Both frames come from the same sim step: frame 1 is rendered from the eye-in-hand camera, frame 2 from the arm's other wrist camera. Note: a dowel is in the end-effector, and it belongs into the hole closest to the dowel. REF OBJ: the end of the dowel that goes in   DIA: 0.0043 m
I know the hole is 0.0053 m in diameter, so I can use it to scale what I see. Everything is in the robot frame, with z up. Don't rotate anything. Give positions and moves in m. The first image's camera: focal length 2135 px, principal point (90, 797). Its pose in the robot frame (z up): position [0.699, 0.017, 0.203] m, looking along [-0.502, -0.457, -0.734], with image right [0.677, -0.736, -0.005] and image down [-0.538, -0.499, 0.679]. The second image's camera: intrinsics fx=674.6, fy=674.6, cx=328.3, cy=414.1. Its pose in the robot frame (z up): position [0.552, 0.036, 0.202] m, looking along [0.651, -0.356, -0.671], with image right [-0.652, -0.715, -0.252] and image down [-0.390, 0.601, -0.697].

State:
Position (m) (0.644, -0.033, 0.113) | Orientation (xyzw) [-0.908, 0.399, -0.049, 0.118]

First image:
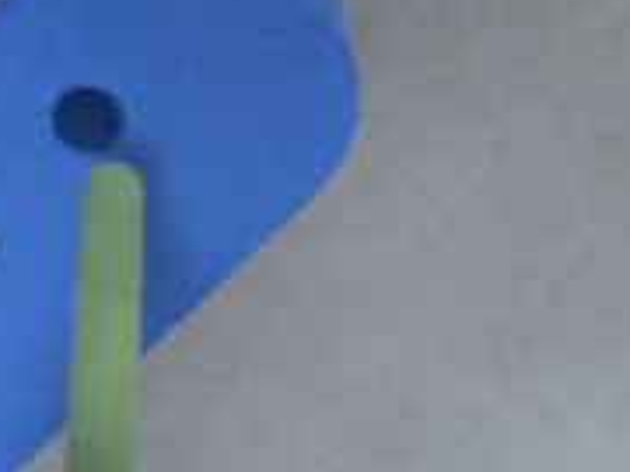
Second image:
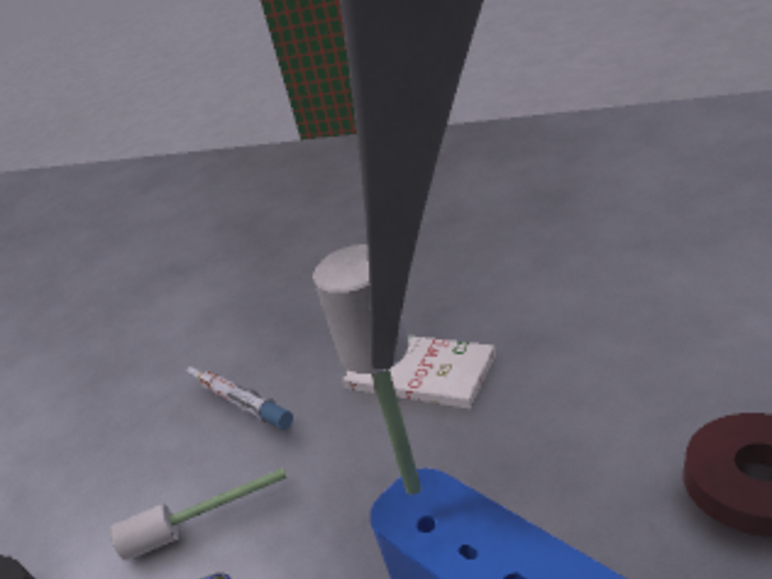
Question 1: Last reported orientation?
[-0.908, 0.399, -0.049, 0.118]

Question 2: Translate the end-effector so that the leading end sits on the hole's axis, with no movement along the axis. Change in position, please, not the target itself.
(-0.002, 0.001, 0.000)
